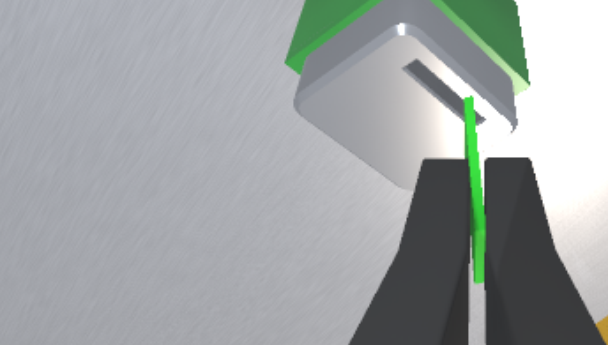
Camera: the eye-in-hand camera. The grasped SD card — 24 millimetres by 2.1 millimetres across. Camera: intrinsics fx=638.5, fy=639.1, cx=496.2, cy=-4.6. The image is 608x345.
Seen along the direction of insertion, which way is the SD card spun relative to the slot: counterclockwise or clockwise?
It's spun clockwise.

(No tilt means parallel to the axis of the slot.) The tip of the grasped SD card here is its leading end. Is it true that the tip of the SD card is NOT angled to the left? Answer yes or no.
no

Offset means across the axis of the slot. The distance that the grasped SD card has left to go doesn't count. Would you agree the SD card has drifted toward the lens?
No

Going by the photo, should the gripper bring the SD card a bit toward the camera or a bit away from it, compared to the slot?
A bit toward the camera, 2.7 mm.

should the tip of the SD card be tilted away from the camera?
yes

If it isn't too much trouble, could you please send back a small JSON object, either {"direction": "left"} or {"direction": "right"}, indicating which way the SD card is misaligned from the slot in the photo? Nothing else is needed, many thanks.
{"direction": "right"}
